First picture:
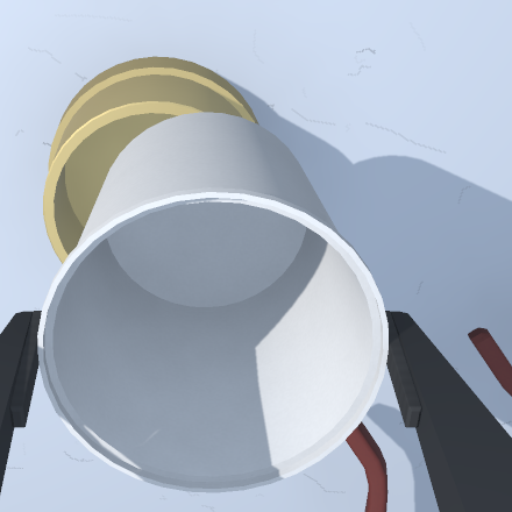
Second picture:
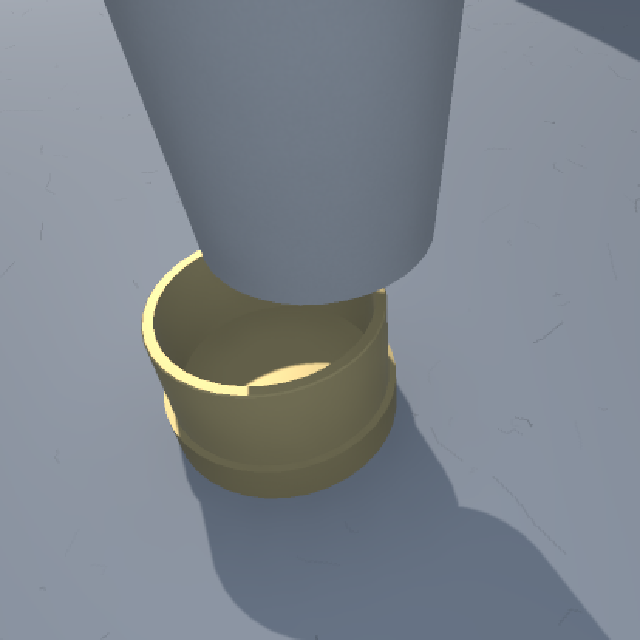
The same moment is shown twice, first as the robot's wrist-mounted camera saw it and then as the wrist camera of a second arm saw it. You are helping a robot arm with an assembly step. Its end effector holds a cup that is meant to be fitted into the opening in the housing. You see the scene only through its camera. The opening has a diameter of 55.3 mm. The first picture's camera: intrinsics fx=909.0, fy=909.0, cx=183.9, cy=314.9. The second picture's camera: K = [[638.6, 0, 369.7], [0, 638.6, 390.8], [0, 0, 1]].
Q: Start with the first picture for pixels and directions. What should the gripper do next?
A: Move the cup 12.7 mm left and 8.9 mm away from the camera. Then slide it straight in.
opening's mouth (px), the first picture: [156, 213]
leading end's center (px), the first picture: [205, 216]
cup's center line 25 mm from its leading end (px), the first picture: [207, 260]
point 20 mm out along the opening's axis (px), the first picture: [153, 244]
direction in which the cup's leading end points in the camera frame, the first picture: [0.00, -0.49, 0.87]
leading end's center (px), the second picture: [317, 226]
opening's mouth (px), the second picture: [264, 302]
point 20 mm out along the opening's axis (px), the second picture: [250, 236]
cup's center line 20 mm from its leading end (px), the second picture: [307, 140]
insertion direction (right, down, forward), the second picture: [0.04, 0.65, 0.76]
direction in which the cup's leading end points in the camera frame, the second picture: [0.04, 0.65, 0.76]
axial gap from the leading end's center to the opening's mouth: 22.6 mm
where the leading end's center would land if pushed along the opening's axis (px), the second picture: [326, 302]
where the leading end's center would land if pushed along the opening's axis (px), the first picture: [203, 182]
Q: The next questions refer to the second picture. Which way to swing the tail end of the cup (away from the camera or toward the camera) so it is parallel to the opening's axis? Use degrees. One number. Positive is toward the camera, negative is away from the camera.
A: 0
